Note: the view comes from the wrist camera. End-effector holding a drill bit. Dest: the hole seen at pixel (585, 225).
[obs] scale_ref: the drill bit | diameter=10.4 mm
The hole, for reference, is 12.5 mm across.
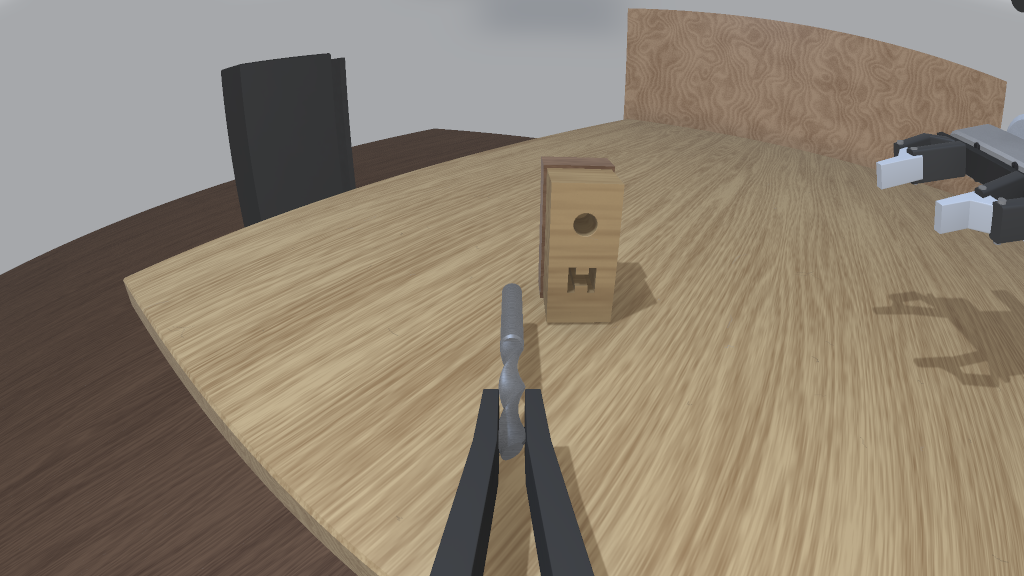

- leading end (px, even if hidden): (512, 291)
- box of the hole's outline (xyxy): [573, 213, 597, 236]
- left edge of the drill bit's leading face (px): (504, 292)
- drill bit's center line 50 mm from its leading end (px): (512, 345)
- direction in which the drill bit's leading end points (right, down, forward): [0.00, -0.47, 0.88]
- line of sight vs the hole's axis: 22°
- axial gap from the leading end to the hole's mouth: 6 mm
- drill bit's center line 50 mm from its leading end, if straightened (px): (512, 345)
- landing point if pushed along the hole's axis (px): (512, 286)

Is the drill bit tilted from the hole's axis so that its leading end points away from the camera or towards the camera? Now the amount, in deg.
0°

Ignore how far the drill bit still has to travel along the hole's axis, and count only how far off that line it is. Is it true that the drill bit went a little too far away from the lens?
Yes

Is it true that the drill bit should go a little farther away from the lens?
No
